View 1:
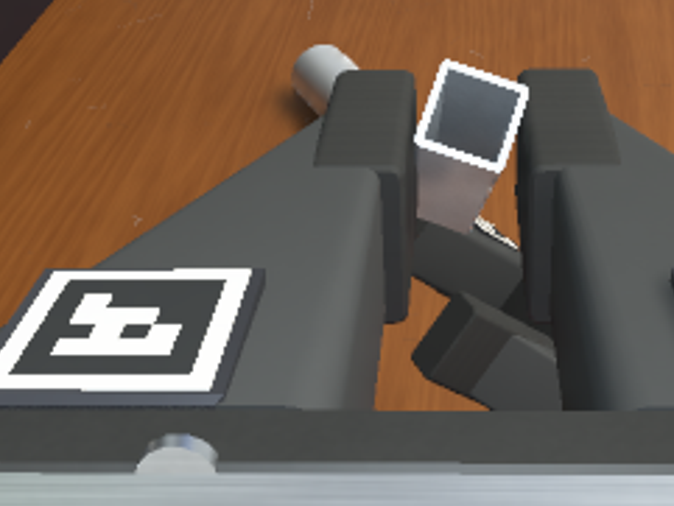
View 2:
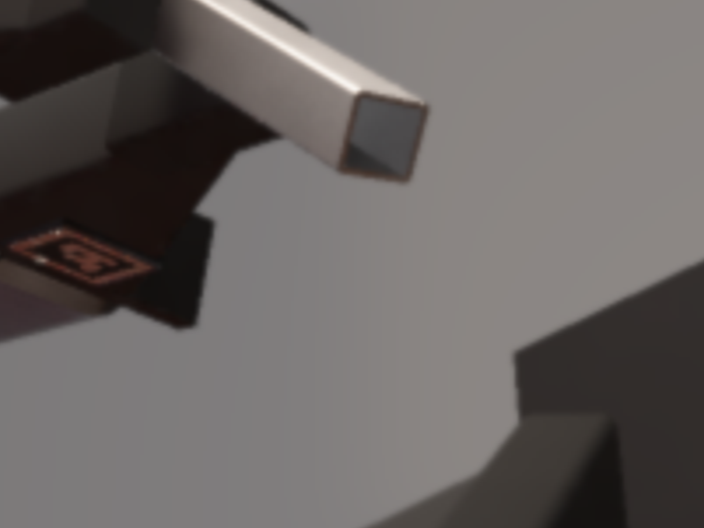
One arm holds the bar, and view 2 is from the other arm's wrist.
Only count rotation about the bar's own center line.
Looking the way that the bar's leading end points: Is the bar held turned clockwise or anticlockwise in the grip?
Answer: Clockwise
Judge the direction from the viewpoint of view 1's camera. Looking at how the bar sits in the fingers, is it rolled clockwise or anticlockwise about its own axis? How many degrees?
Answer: 19° clockwise
